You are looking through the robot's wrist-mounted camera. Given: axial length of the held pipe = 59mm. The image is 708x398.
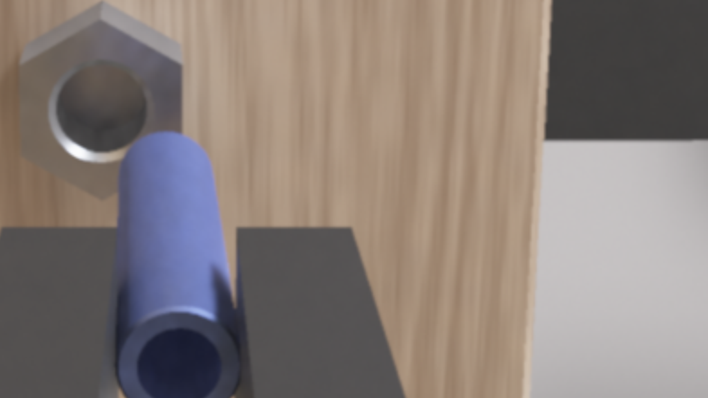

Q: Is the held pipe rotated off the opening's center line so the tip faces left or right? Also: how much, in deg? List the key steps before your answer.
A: Tip at (165, 177)
50 mm back along its center line: (176, 331)
If it were straight, that would be at (172, 324)
The difference has a component of 4.6 px right
At about 10.22 px/mm, that's 4.6 / 10.22 = 0.5 mm
Its rear end leans asin(0.5 / 50) = 1° that way, so its tip points left
=> Left, 1°
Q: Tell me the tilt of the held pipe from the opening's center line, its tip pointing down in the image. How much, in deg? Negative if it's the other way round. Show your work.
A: Tip at (165, 177)
50 mm back along its center line: (176, 331)
If it were straight, that would be at (172, 324)
The difference has a component of 7.0 px down in the image
At about 9.58 px/mm, that's 7.0 / 9.58 = 0.7 mm
Its rear end leans asin(0.7 / 50) = 1° that way, so its tip points up in the image
=> -1
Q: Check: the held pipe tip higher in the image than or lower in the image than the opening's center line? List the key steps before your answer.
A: Tip at (165, 177), opening at (101, 111)
Gap along the axis ≈ 18.2 mm
Pushed straight in, it lands at (163, 138)
Its miss has a component of 28.1 px down in the image
Scale that way ≈ 7.07 px/mm
Offset = 28.1 / 7.07 = 4.0 mm
=> Lower
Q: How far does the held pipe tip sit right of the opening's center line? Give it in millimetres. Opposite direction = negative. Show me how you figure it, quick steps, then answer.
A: Tip at (165, 177), opening at (101, 111)
Gap along the axis ≈ 18.2 mm
Pushed straight in, it lands at (163, 138)
Its miss has a component of 62.4 px right
Scale that way ≈ 7.32 px/mm
Offset = 62.4 / 7.32 = 8.5 mm
=> 8.5
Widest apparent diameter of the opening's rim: 92 px
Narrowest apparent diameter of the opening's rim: 88 px
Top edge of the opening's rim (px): (100, 66)
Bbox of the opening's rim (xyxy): [55, 66, 146, 154]
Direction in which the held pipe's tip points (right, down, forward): [-0.03, -0.25, 0.97]
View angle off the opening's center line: 15°
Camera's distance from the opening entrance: 23.1 cm
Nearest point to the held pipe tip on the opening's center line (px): (97, 147)
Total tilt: 1°
